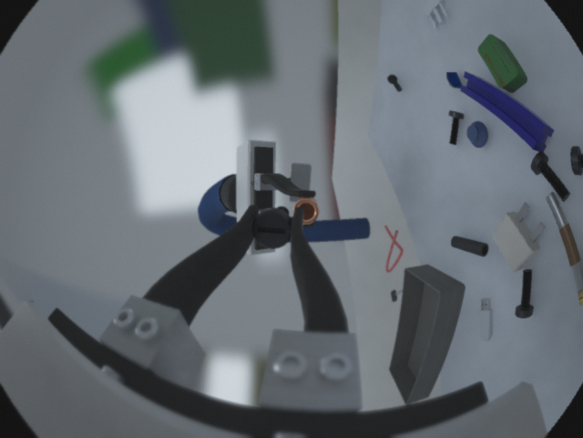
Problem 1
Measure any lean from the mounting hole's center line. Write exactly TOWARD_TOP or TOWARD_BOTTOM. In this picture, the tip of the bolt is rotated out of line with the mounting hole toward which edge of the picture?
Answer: TOWARD_TOP

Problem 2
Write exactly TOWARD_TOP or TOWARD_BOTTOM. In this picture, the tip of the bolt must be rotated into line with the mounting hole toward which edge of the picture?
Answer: TOWARD_BOTTOM

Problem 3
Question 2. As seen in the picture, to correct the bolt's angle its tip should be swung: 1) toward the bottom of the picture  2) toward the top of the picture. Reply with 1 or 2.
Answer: 1

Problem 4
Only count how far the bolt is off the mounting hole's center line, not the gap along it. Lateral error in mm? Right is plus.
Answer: -15.3 mm

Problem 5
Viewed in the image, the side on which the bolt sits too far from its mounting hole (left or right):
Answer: Left

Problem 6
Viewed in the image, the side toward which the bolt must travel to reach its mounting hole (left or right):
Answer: Right
